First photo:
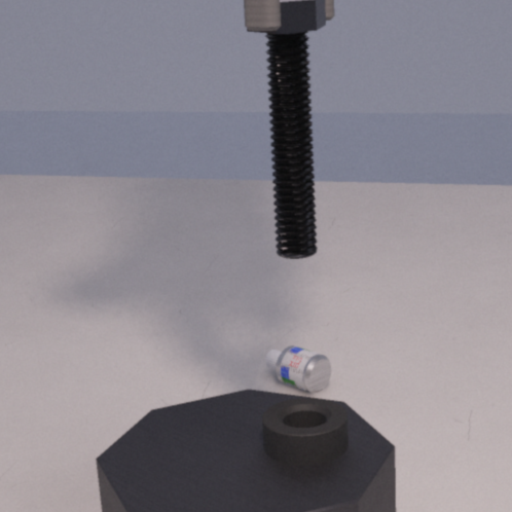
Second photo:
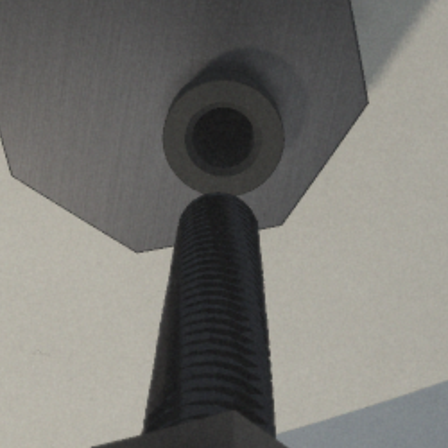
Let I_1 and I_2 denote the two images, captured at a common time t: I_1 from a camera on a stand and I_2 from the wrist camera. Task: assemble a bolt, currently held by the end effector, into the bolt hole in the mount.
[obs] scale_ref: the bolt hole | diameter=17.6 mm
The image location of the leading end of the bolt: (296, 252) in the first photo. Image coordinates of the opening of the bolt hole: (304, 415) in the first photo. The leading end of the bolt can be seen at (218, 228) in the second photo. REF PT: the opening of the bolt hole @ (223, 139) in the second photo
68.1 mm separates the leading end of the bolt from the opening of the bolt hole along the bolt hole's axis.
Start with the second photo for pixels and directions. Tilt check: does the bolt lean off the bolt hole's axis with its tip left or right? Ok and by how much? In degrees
0.0°

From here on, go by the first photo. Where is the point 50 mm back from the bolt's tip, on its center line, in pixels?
(290, 121)

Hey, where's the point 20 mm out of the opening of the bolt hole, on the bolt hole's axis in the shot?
(302, 369)

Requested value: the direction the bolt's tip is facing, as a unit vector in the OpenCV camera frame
[0.05, 0.93, 0.35]

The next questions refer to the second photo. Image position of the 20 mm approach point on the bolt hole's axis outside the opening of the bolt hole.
(222, 159)

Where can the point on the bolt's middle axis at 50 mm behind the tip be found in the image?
(212, 359)

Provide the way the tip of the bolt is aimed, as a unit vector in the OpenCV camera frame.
[0.03, -0.26, 0.97]

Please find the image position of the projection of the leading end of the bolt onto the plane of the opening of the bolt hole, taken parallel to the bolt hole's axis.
(221, 139)

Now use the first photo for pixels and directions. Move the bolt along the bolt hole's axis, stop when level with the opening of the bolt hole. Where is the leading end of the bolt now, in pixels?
(303, 416)

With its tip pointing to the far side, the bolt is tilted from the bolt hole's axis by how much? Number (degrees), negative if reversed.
0.0

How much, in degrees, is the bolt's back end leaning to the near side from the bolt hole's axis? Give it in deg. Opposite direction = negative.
0.0
